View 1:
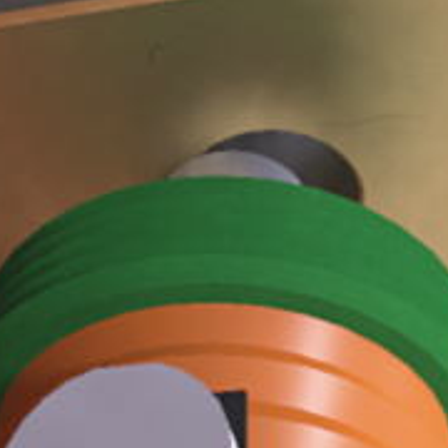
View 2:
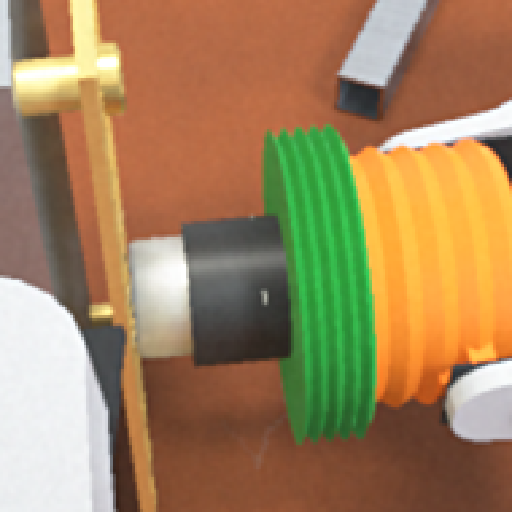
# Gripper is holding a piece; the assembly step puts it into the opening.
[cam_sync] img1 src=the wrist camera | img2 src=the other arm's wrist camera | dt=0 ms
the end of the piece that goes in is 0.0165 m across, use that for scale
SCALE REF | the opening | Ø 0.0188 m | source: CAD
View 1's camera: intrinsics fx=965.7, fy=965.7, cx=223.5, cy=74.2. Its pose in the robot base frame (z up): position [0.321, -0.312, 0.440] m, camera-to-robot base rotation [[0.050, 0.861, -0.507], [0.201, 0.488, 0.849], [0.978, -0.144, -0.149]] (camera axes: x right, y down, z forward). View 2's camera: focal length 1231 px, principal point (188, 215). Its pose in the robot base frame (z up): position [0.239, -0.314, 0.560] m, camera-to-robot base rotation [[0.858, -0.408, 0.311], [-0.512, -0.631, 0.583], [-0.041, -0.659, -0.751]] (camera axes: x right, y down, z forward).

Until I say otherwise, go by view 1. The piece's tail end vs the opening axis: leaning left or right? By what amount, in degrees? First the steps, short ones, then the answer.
Tip at (233, 208)
20 mm back along its center line: (226, 360)
If it were straight, that would be at (227, 365)
The difference has a component of 0.4 px left
At about 11.24 px/mm, that's 0.4 / 11.24 = 0.0 mm
Its tail end leans asin(0.0 / 20) = 0° that way
Answer: 0°
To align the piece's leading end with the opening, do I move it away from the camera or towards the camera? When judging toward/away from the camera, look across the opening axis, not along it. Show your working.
View 1: tip at (233, 208), opening at (270, 202)
View 2: tip at (134, 300), opening at (128, 282)
Let g be the gap along the axis, d the offset away from view 1's camera, and s the offset to the right in view 1
s ≈ -3.9 mm
In view 1 it looks 0.7 mm out along the axis: 0.69 g + 0.73 d + 0.02 s = 0.7
In view 2 it looks 0.4 mm out along the axis: 1.0 g + 0.01 d = 0.4
Solving: g = 0.4 mm, d = 0.7 mm
Answer: Towards
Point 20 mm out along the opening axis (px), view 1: (271, 358)
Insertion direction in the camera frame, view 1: [0.04, -0.59, 0.81]
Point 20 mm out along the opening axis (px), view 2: (273, 264)
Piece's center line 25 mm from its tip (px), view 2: (312, 283)
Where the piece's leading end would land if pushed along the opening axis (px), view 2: (131, 300)
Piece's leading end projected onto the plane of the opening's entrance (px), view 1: (233, 205)
